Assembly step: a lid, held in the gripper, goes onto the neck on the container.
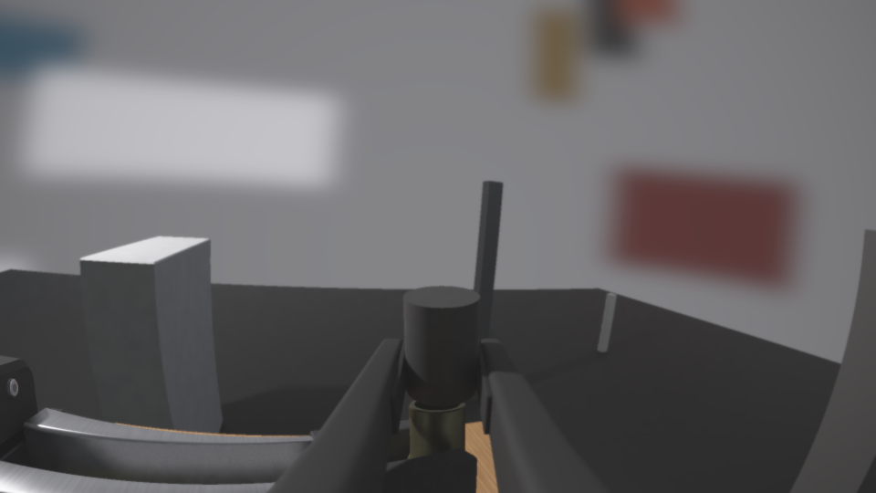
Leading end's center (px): (441, 388)
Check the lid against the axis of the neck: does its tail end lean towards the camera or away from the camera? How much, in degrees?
Towards, 16 deg
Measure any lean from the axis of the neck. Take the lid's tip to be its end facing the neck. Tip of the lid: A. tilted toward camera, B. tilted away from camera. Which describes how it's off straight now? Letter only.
B
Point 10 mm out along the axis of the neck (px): (436, 368)
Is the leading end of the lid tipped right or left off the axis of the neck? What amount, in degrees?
Left, 1 deg
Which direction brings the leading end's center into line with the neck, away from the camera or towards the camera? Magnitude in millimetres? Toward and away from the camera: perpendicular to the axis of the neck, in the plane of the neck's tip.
Towards, 0.5 mm
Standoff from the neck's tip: 4.1 mm
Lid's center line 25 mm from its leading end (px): (441, 301)
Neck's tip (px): (437, 403)
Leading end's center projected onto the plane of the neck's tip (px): (441, 403)
